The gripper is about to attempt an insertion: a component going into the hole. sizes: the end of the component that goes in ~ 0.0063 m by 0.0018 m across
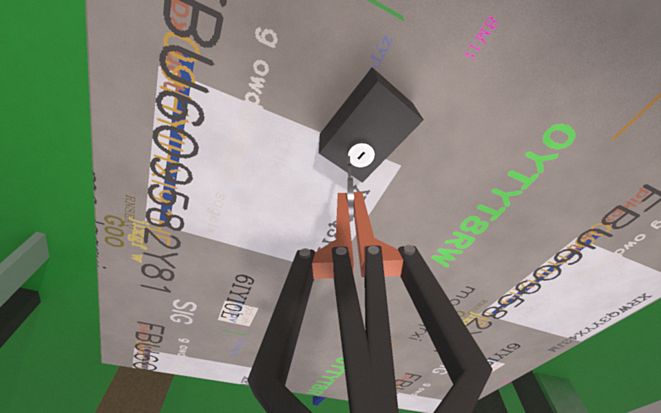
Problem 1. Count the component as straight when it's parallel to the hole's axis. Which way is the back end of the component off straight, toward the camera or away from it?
Away from the camera, by 7°.
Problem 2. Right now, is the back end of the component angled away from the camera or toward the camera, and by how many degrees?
Away from the camera, 7 degrees
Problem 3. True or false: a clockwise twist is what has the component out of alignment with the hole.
False
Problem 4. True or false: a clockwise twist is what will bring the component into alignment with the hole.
True
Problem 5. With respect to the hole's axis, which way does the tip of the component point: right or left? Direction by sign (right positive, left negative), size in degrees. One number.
+3
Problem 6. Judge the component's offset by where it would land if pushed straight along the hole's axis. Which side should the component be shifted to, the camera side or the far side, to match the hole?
The far side, 3.4 mm.
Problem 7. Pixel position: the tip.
[348, 156]
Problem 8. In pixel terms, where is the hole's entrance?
[361, 155]
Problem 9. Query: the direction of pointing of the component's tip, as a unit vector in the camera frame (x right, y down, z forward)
[0.01, -0.71, 0.71]
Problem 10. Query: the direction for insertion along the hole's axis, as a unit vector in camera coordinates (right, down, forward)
[-0.03, -0.61, 0.79]
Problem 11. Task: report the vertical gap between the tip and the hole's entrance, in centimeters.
0.51
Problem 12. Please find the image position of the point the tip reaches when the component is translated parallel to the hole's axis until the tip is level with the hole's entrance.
[348, 153]
